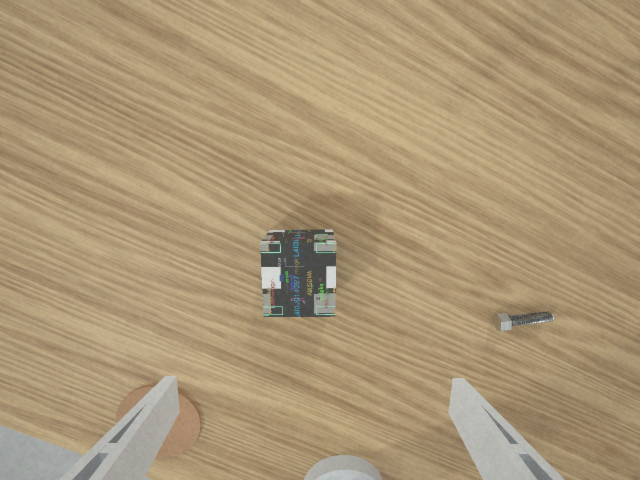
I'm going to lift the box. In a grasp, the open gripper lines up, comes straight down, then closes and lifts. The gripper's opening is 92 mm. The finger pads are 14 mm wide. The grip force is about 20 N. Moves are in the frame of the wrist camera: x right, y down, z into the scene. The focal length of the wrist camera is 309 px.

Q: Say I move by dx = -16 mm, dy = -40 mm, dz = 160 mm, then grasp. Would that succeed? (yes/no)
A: yes

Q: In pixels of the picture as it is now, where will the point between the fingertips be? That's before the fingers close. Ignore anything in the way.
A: [299, 254]

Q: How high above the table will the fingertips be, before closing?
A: 20 mm

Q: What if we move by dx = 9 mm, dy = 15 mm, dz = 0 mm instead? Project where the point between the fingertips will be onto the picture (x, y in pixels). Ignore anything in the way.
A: [342, 439]

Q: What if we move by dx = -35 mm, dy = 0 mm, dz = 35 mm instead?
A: [237, 356]

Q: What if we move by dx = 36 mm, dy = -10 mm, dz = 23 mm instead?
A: [402, 343]

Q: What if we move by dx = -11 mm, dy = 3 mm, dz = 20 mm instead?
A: [289, 376]

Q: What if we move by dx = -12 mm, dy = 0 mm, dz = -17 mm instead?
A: [271, 423]

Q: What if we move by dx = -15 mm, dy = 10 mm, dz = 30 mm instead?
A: [281, 384]

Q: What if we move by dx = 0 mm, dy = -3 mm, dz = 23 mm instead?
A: [316, 359]
